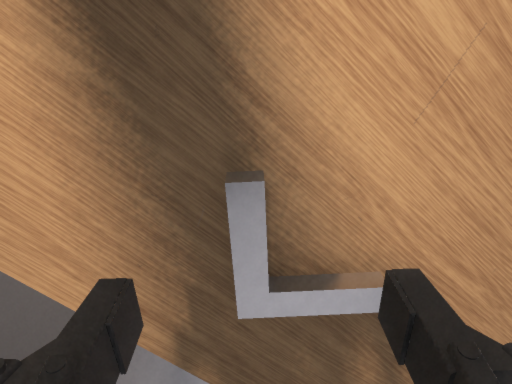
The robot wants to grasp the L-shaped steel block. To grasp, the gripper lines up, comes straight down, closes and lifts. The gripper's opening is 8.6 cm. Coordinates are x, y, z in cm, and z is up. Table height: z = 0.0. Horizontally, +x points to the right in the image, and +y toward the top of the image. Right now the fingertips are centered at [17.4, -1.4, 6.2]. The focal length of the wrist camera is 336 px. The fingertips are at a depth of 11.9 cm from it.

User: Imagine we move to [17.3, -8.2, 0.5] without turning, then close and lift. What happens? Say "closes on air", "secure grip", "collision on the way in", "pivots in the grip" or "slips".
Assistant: collision on the way in

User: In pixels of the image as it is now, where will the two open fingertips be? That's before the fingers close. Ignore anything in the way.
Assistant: [183, 319] and [327, 314]

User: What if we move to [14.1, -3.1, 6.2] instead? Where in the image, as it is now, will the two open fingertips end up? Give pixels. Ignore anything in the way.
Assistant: [57, 337] and [286, 329]

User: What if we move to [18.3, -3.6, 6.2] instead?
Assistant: [170, 345] and [394, 338]

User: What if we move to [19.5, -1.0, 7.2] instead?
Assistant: [191, 314] and [456, 305]

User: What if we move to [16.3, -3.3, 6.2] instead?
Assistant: [117, 340] and [344, 333]

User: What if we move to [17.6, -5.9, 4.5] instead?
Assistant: [170, 351] and [357, 344]

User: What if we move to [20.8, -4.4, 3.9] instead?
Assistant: [237, 315] and [426, 309]
